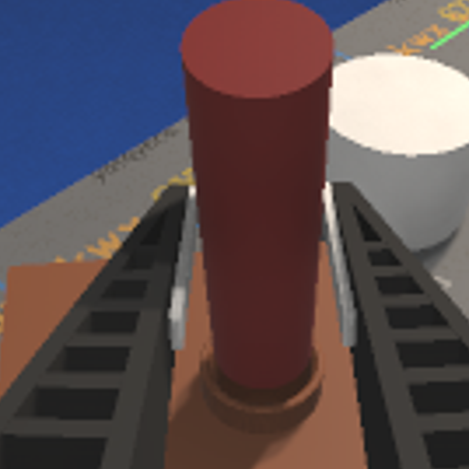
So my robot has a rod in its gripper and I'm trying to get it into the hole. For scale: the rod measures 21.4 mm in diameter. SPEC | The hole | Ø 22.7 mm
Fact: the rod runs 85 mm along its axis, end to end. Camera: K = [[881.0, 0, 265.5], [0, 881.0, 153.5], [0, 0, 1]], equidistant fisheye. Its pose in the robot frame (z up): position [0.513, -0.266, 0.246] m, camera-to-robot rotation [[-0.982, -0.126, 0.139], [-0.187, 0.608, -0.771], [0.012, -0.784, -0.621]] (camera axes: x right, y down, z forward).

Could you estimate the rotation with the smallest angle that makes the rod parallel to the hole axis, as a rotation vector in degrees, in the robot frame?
[10, 1, 0]
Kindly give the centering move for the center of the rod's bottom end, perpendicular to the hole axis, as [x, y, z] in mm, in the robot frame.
[0.1, 0.0, 0.0]
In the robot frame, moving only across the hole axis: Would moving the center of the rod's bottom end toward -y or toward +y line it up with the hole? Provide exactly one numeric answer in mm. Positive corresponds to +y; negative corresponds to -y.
0.0
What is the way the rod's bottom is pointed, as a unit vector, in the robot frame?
[0.02, -0.18, -0.98]
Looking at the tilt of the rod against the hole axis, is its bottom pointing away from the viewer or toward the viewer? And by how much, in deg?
away, 10 deg
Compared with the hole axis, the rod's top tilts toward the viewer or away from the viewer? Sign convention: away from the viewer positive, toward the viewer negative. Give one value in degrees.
-10
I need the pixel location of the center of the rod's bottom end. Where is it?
(262, 344)
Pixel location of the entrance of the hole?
(262, 360)
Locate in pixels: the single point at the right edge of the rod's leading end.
(312, 344)
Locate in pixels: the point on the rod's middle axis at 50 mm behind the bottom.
(260, 200)
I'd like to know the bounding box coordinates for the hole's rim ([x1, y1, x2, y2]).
[210, 321, 313, 402]
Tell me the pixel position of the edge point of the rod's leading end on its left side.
(213, 344)
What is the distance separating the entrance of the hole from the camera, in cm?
19.5 cm
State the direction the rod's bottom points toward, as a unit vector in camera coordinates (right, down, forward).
[0.01, 0.66, 0.75]
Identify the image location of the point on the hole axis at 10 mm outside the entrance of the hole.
(262, 331)
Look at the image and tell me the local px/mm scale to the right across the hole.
4.6
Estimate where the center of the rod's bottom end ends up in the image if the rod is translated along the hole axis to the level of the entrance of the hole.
(262, 360)
